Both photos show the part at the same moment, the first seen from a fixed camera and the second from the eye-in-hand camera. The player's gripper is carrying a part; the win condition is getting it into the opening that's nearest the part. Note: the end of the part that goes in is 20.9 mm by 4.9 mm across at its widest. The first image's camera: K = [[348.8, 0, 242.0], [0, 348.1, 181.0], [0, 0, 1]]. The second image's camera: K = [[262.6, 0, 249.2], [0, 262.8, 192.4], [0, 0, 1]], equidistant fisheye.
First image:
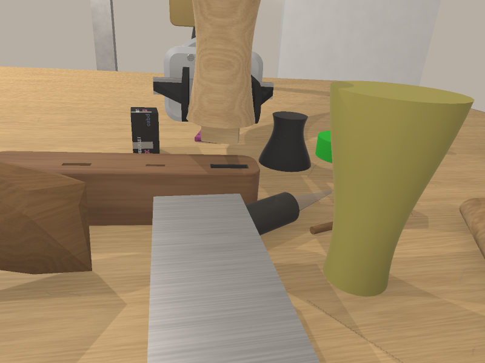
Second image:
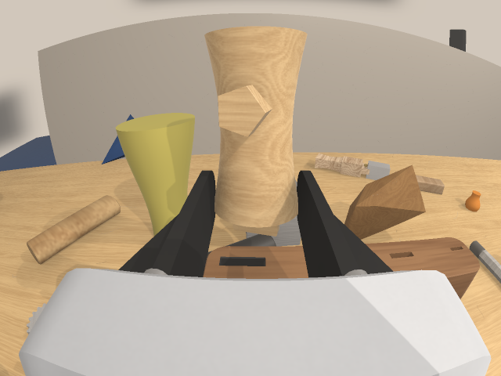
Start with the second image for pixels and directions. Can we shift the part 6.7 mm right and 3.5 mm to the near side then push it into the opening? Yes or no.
No. That move goes the wrong way. Turn the part 15° counterclockwise, as seen from its top. Shift the part 6.7 mm left and 3.5 mm to the near side. Then guide it straight in.
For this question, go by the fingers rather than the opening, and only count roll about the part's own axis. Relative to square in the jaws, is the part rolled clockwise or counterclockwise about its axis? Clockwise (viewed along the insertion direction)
clockwise
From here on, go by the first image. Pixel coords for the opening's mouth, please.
(229, 166)
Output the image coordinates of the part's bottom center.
(219, 141)
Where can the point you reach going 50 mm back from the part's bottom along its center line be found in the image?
(224, 48)
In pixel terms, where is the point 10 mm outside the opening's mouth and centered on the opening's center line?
(230, 150)
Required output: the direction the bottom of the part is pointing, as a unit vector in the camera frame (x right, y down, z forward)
[-0.07, 0.90, 0.42]
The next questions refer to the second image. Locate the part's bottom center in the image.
(256, 230)
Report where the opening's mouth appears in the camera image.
(242, 261)
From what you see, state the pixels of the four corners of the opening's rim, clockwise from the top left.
(221, 257), (264, 257), (264, 265), (220, 264)
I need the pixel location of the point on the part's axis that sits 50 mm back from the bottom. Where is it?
(256, 122)
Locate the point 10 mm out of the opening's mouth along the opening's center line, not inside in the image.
(242, 245)
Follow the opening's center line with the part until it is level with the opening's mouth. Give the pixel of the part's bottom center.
(255, 256)
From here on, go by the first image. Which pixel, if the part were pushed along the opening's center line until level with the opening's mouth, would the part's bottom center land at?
(218, 168)
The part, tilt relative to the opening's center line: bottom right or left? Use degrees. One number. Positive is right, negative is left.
0
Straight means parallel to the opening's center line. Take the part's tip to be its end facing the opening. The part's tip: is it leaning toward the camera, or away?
away
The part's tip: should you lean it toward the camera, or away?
toward
